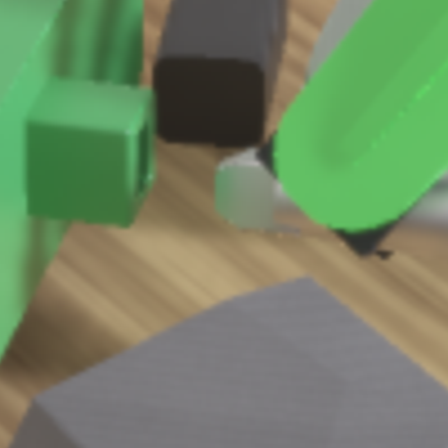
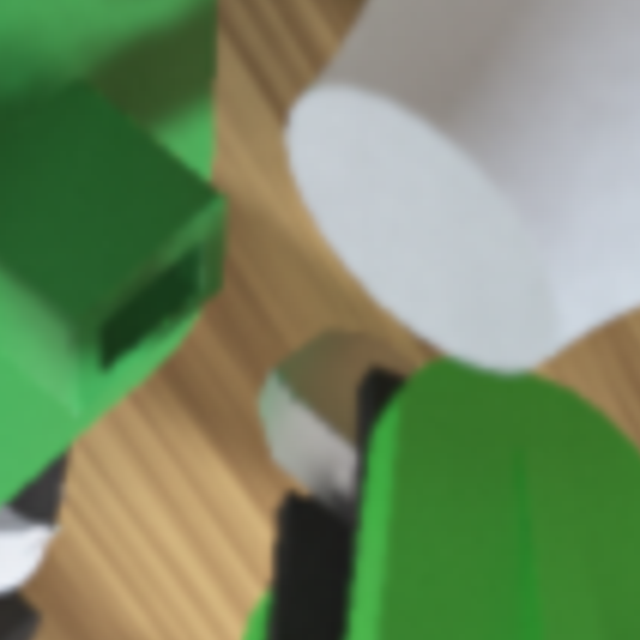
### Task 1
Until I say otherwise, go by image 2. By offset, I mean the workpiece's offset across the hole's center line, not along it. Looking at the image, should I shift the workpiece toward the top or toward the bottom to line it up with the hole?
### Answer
Shift it toward the bottom of the image.
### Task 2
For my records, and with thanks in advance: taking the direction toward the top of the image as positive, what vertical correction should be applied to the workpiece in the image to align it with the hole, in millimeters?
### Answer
-2.7 mm
